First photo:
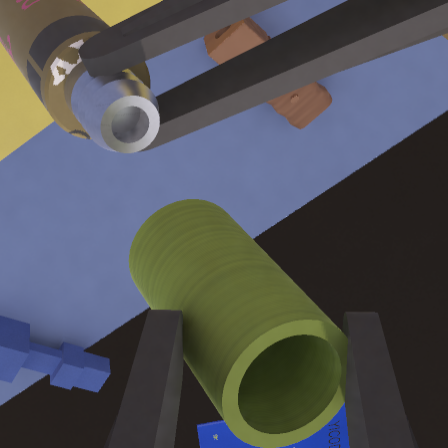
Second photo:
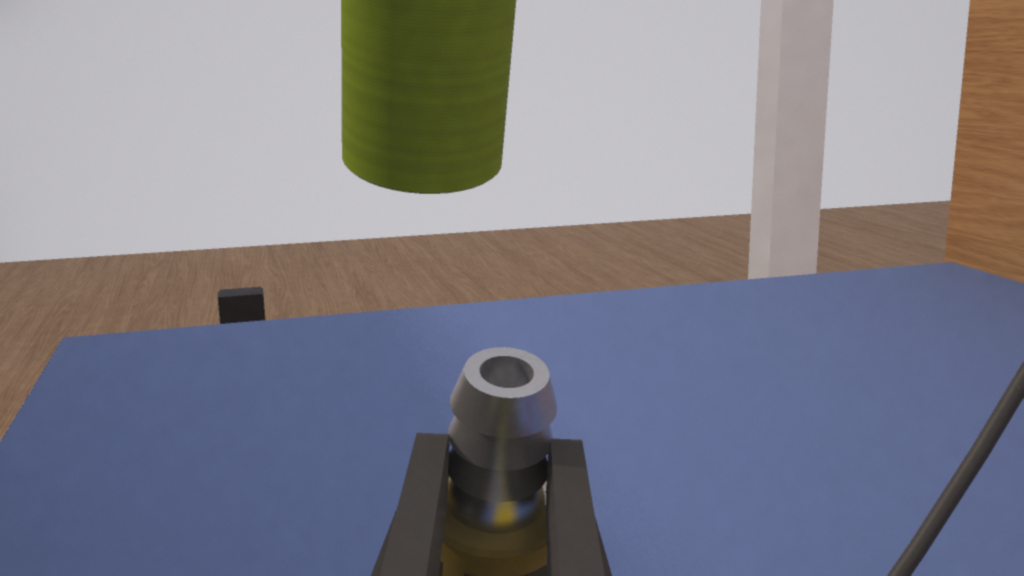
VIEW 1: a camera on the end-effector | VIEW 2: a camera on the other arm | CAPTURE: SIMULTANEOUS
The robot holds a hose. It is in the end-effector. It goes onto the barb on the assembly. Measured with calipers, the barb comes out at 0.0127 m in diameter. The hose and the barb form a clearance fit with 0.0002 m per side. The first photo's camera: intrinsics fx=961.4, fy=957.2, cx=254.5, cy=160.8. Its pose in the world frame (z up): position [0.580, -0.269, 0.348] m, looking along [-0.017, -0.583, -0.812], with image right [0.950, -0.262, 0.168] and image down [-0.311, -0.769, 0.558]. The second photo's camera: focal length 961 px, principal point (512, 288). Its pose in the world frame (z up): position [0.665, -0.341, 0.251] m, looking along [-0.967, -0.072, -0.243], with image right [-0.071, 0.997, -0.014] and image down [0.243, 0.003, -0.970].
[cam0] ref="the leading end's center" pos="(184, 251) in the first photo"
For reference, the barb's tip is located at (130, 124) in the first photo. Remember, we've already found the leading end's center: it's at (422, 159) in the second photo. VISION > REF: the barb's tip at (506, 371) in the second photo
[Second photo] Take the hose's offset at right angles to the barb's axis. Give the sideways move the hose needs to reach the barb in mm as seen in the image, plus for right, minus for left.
+11 mm
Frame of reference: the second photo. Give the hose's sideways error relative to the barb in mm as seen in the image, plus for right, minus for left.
-11 mm
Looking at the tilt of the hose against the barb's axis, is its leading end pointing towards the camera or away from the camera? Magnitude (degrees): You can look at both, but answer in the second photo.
Away, 0.6 degrees
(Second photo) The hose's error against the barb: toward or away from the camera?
Away
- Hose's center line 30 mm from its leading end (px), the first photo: (269, 358)
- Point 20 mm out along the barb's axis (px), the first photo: (170, 169)
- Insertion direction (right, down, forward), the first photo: [-0.40, -0.36, 0.85]
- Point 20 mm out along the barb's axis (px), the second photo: (521, 216)
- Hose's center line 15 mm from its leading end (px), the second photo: (428, 19)
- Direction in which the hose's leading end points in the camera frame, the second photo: [-0.09, 0.85, 0.52]
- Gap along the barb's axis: 24 mm
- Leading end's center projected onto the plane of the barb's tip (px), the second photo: (415, 344)
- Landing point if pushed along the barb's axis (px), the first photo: (136, 189)
